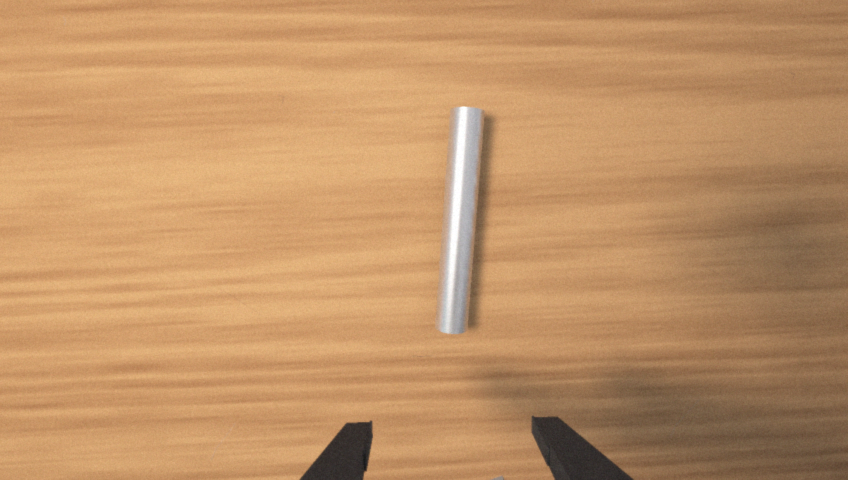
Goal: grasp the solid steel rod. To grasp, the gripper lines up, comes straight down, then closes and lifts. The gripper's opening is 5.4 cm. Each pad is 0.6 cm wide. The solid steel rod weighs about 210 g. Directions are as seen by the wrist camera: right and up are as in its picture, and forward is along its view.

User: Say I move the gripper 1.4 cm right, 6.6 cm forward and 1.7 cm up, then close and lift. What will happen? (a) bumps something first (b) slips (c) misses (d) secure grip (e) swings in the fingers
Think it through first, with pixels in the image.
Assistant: Open fingertips: (416, 333) and (524, 330)
Their height above the table: 2.3 cm
Way in: clear.
Between the pads: nothing. They close 0.6 cm short of it.
Answer: c

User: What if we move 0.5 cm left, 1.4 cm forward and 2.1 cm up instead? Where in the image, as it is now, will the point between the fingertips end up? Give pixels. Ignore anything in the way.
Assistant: (435, 353)

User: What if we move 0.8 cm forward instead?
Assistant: (450, 415)
